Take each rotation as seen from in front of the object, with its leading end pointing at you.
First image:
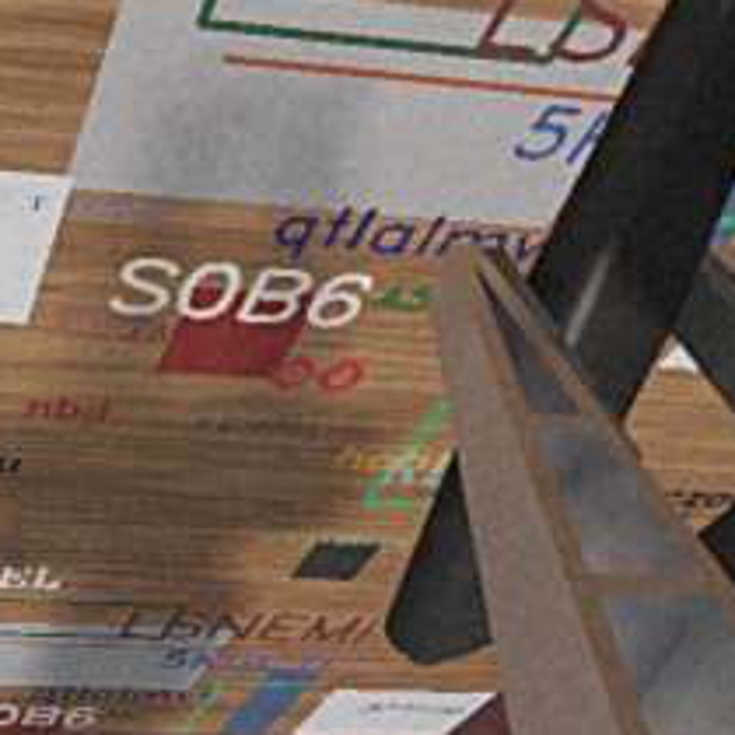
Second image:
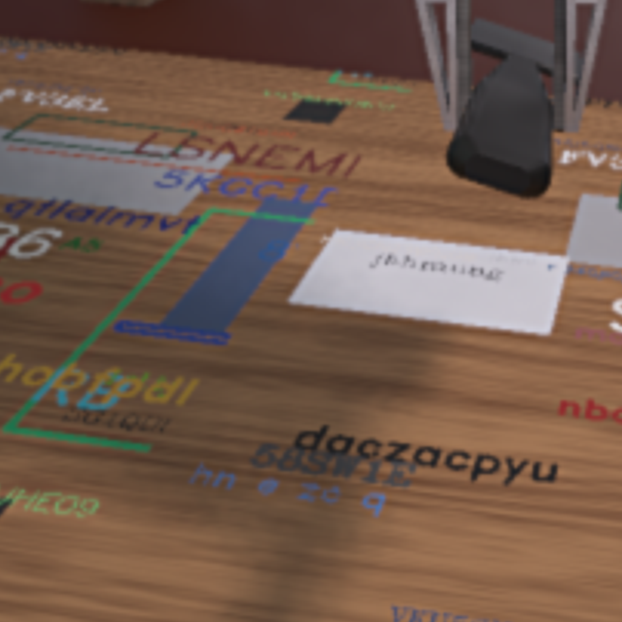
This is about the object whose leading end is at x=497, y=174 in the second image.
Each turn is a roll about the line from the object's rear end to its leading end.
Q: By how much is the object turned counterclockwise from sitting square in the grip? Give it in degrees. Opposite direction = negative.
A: -18
